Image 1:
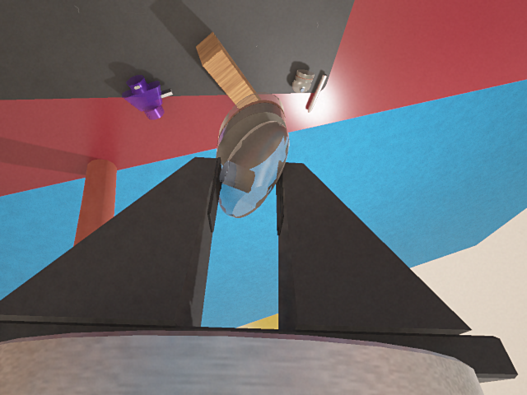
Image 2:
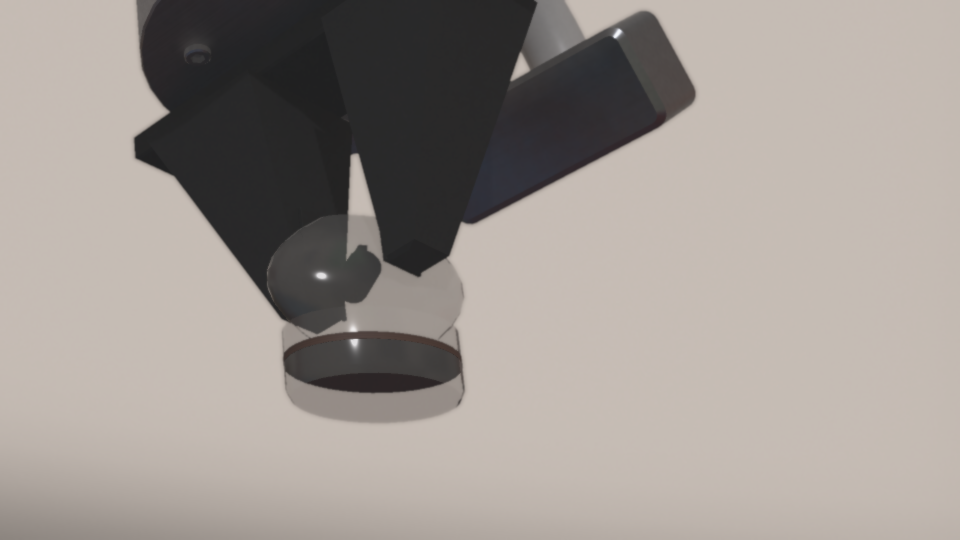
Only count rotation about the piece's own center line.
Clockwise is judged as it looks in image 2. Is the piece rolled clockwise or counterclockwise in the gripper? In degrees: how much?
Counterclockwise, 29°

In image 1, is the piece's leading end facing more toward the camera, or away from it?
Away

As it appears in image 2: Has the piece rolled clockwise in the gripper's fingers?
No

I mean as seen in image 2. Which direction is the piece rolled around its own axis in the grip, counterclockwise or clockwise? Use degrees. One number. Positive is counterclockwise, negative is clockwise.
29

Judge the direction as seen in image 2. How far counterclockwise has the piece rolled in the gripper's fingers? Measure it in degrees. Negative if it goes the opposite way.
29
